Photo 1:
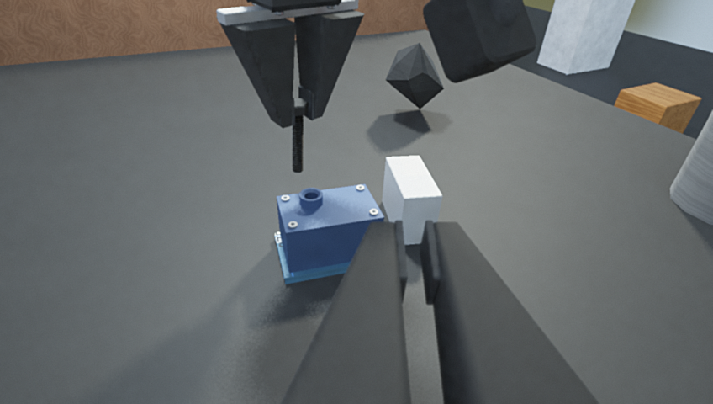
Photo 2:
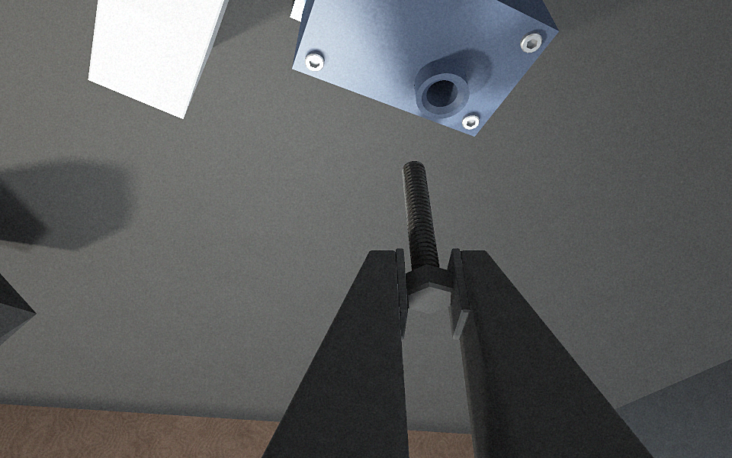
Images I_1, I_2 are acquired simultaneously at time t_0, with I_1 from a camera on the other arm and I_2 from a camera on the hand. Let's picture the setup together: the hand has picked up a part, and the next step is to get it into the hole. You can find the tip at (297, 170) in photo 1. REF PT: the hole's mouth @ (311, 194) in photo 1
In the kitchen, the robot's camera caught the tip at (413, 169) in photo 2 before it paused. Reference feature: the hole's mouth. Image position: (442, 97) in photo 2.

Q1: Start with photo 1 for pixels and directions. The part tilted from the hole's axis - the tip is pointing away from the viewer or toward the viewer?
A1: Away
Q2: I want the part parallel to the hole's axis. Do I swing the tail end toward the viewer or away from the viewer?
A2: Away
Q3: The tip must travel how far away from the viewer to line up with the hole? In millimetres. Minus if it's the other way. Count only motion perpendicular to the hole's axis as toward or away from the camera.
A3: -25.6
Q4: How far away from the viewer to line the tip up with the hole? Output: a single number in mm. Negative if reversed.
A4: -25.6
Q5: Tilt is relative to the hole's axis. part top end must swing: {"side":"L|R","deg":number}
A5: {"side":"L","deg":2.4}
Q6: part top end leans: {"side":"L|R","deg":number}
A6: {"side":"R","deg":2.4}
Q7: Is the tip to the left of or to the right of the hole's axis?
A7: Left
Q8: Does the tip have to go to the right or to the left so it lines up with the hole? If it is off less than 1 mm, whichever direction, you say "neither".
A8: Right
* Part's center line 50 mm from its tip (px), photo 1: (297, 106)
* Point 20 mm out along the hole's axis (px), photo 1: (310, 168)
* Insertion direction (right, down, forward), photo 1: [-0.04, 0.81, 0.58]
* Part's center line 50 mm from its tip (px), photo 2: (428, 290)
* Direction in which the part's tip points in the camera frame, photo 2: [-0.01, -0.73, 0.68]
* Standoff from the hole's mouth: 3.9 mm
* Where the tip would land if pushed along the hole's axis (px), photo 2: (412, 161)
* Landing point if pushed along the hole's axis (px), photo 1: (297, 174)
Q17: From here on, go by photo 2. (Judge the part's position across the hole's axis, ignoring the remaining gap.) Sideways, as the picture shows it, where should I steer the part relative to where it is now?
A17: Further right
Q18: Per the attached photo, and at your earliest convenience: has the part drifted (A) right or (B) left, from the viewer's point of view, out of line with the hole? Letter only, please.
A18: B
